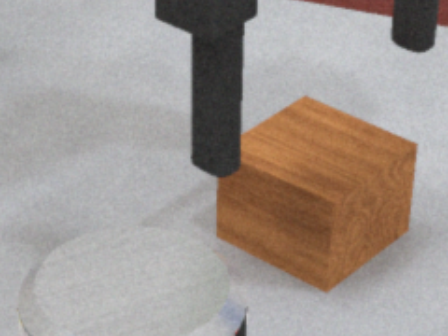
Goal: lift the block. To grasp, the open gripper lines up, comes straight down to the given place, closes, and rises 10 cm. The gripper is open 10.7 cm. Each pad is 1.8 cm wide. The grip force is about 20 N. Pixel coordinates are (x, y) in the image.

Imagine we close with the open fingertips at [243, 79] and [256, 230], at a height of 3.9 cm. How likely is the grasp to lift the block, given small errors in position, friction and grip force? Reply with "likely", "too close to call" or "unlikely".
unlikely
